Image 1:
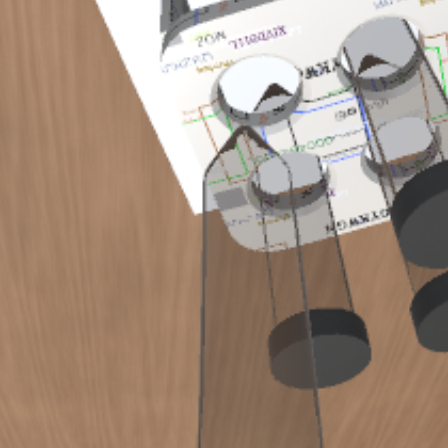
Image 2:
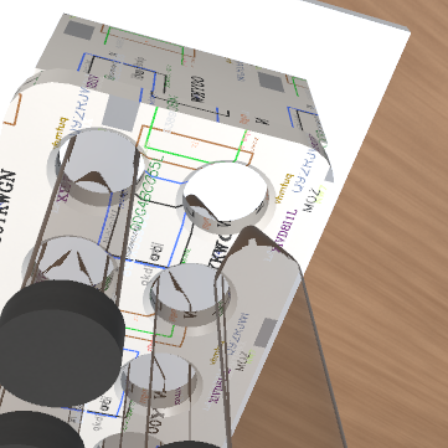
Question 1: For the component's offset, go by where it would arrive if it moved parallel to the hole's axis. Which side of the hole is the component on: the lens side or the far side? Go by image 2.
the lens side
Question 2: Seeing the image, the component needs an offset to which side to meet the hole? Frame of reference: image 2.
The left
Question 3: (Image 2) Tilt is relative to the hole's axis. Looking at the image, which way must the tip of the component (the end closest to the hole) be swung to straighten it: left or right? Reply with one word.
right
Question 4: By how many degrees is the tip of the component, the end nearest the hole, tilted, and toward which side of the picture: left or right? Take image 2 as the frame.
2° to the left
